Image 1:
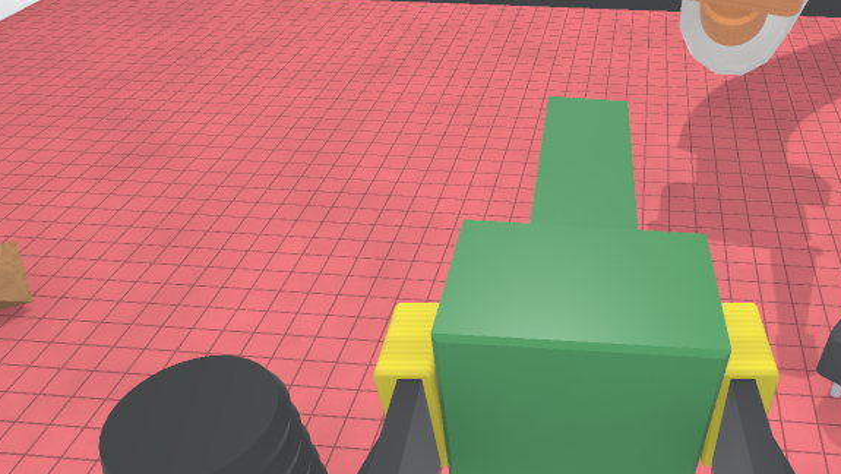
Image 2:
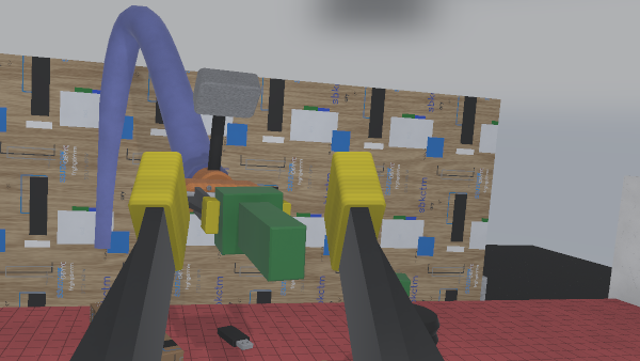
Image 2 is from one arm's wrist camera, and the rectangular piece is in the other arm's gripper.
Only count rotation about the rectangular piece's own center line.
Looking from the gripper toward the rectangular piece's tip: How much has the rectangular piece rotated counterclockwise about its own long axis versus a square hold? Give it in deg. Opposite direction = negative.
-3
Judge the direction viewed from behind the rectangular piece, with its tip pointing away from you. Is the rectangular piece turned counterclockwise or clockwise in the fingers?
clockwise
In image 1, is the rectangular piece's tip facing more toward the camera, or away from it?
away
